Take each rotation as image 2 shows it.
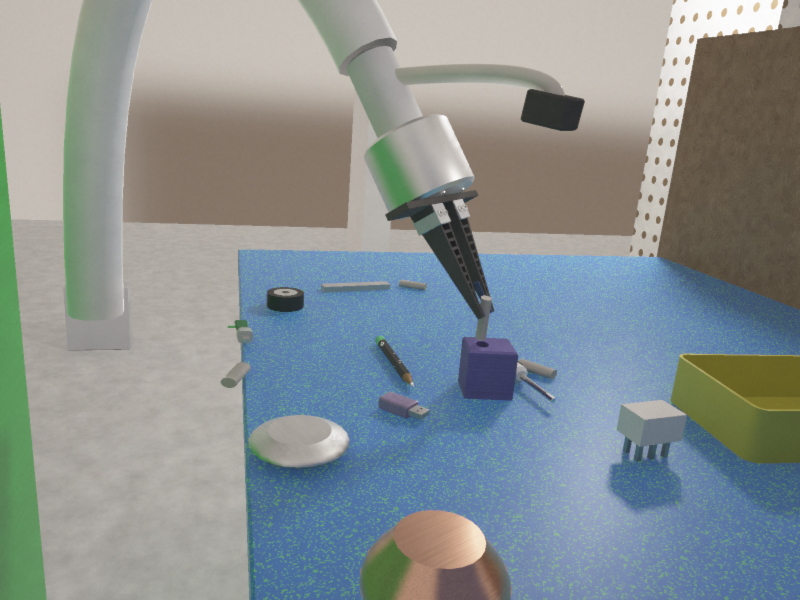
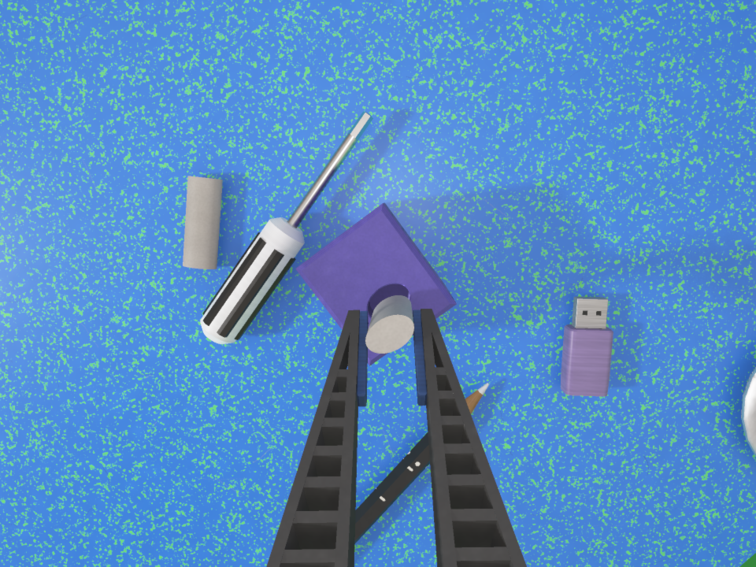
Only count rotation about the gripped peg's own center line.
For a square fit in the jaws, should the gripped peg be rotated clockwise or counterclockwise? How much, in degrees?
28° clockwise

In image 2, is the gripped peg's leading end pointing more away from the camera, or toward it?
Away

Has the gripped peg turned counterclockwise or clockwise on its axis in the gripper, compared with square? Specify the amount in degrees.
28° counterclockwise
